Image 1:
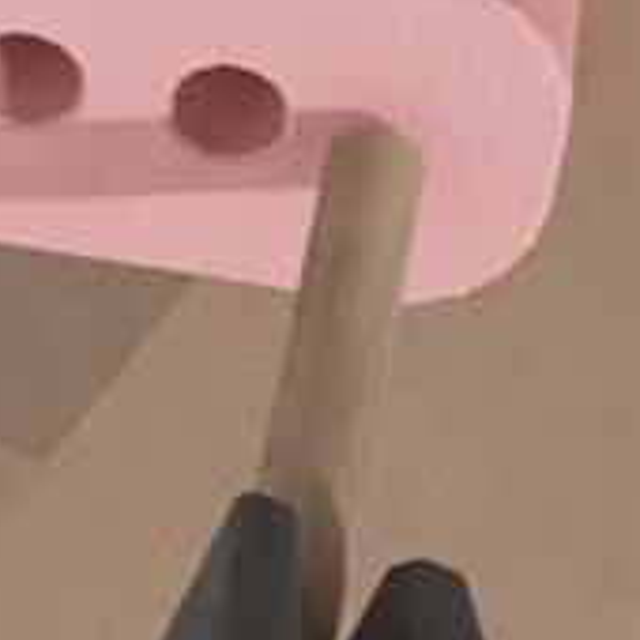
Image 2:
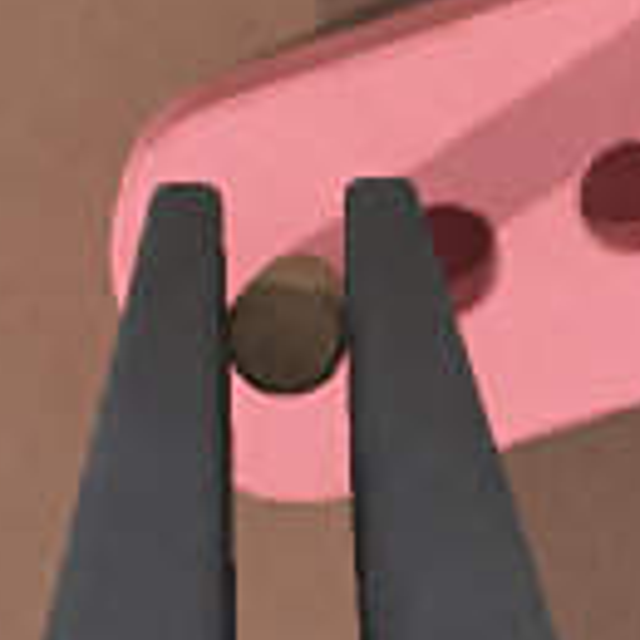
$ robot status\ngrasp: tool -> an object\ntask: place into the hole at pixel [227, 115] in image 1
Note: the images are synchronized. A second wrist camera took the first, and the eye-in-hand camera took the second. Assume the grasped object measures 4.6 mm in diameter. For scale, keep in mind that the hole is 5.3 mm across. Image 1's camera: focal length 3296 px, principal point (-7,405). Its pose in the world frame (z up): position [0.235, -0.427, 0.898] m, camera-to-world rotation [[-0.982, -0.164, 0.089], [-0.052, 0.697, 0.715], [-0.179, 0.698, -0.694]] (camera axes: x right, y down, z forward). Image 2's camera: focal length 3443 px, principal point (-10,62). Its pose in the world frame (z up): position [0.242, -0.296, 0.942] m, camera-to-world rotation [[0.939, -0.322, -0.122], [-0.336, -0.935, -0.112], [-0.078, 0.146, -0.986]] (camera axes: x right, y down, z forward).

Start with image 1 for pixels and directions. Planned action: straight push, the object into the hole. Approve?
No. Swing the object's tail end 10.2° toward the viewer, pivoting on its tip. Move the object 7.0 mm to the left. Then push it straight in.
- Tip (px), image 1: (377,155)
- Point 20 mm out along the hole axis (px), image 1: (164,425)
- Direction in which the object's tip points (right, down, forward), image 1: [0.22, -0.80, 0.55]
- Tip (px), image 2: (298,301)
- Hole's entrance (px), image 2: (444,262)
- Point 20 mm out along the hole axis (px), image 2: (470,362)
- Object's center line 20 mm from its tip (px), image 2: (291,319)
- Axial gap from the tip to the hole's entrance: 0.5 mm
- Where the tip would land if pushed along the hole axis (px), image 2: (298,299)
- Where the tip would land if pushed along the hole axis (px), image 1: (379,148)

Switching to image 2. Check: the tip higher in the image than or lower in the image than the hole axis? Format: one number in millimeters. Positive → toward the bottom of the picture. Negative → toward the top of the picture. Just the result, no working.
1.9
